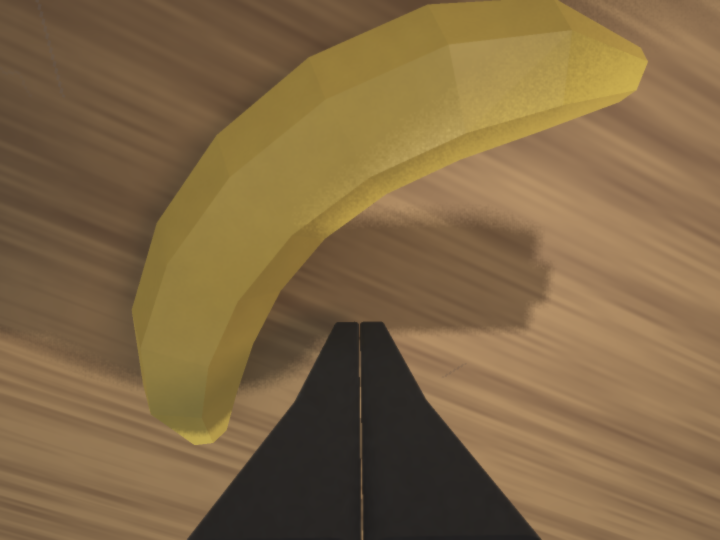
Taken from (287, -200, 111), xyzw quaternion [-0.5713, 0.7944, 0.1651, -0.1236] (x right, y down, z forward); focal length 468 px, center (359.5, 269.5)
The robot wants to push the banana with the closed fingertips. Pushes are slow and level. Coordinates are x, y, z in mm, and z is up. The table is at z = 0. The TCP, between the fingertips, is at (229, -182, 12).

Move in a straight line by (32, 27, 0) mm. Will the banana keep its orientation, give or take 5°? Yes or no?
No
